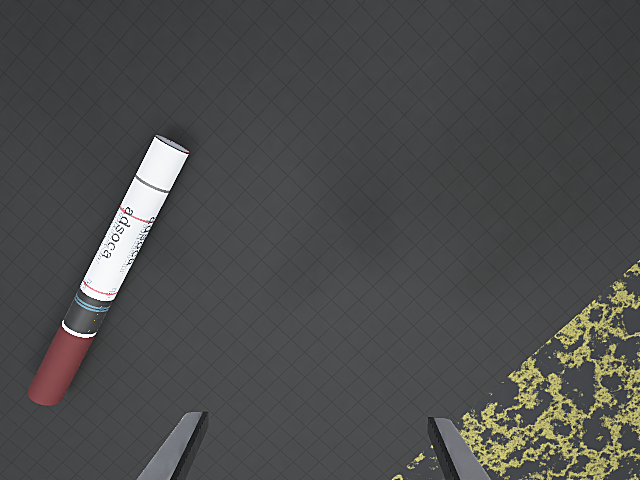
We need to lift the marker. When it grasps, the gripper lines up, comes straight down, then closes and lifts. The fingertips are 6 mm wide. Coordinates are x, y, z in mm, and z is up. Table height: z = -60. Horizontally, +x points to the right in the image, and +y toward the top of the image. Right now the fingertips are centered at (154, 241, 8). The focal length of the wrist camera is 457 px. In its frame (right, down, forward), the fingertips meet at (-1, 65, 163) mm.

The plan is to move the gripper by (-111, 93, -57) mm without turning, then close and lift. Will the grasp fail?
Yes.

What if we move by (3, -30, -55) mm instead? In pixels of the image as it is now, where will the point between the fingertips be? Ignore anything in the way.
(325, 415)

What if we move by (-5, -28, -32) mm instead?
(308, 440)
